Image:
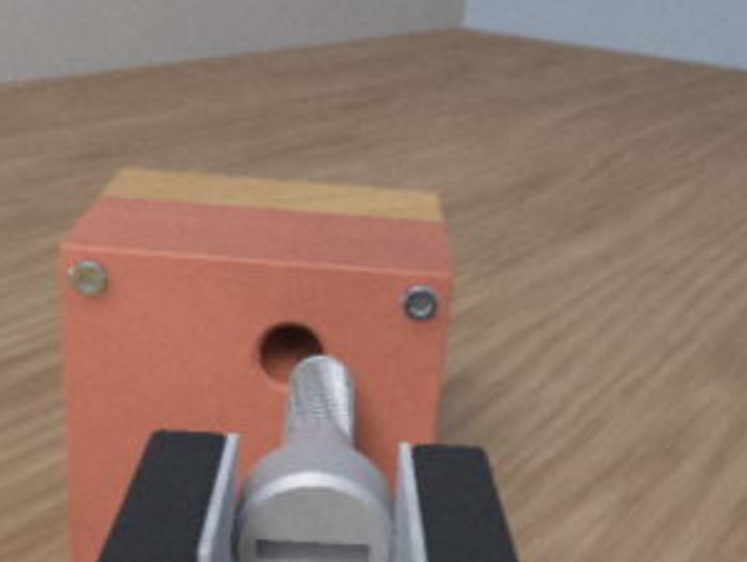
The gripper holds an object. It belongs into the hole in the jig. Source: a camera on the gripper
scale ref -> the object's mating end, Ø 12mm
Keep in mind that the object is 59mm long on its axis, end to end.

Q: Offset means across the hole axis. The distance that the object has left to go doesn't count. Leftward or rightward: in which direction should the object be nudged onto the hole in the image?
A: Leftward
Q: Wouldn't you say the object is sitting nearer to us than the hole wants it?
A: No
